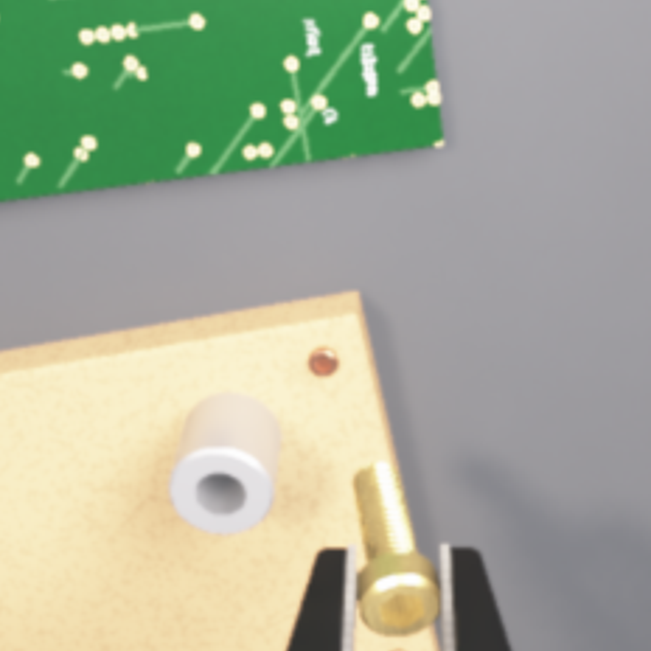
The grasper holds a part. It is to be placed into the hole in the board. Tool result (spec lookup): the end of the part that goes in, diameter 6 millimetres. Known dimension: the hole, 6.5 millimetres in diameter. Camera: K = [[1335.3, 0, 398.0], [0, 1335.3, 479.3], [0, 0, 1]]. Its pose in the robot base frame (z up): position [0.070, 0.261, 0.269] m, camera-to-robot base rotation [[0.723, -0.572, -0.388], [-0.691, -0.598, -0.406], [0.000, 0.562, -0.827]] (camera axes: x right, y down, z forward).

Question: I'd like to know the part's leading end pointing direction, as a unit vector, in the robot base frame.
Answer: [-0.05, 0.14, -0.99]
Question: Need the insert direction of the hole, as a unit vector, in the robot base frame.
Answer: [0.00, 0.00, -1.00]
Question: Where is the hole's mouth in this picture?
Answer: [220, 494]
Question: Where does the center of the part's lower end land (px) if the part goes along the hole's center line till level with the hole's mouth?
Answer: [376, 472]
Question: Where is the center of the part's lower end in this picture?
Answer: [375, 480]
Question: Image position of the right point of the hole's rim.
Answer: [246, 497]
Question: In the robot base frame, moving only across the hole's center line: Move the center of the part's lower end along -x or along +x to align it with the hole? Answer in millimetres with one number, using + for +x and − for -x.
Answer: -16.3
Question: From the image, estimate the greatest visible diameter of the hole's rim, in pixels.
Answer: 52 px
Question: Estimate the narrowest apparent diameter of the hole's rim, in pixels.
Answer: 42 px
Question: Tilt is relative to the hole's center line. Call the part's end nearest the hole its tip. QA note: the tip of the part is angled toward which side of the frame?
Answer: Left
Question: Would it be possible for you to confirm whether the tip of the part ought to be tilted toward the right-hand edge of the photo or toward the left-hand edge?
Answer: It ought to be tilted toward the right-hand edge.
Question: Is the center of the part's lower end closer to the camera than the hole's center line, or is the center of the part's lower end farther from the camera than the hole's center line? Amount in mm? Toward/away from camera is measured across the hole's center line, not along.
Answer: Closer, 5.8 mm
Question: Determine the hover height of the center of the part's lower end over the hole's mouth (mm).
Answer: 1.7 mm
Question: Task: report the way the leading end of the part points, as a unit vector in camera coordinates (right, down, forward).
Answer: [-0.14, -0.61, 0.78]
